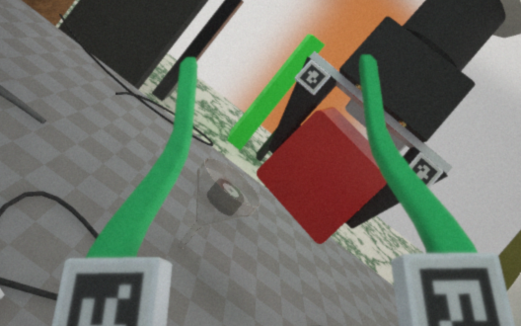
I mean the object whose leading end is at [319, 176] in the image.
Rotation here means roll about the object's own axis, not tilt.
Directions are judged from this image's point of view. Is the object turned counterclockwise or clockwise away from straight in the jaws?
clockwise
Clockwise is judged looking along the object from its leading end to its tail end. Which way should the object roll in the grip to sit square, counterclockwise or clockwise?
counterclockwise
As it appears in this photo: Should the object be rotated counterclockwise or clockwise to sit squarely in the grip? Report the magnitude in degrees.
counterclockwise, 5°
